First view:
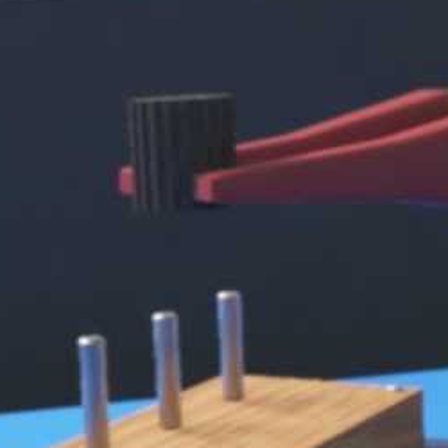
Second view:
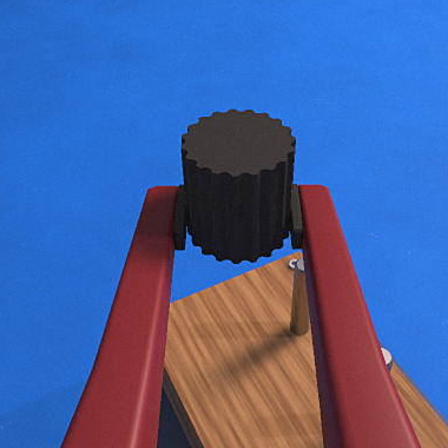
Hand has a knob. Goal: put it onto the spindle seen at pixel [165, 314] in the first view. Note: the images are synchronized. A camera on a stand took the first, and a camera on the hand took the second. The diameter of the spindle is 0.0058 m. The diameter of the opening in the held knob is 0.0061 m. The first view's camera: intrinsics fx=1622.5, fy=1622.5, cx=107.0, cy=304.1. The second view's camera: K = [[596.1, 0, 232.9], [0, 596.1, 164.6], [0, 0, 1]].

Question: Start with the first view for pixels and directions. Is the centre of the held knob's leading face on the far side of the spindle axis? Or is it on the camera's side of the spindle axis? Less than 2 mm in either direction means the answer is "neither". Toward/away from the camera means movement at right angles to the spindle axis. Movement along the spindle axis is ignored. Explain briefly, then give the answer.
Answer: The first view: leading end at [186, 206], spindle at [165, 314]
The second view: leading end at [238, 225], spindle at [381, 356]
Let g be the gap along the axis, d the offset away from the first view's camera, and s the offset to the right in the first view
s ≈ 6.2 mm
In the first view it looks 23.6 mm out along the axis: 0.99 g + 0.16 d = 23.6
In the second view it looks -36.4 mm across the axis (right is positive): 0.98 d - 0.18 s = -36.4
Solving: g = 29.7 mm, d = -36.0 mm
=> Camera's side
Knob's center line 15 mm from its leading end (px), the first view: [182, 138]
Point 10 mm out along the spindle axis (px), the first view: [162, 273]
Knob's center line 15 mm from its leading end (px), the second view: [238, 174]
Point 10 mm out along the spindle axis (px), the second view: [387, 330]
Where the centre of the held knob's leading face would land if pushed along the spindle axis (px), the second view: [239, 310]
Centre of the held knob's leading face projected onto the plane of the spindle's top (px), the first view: [192, 338]
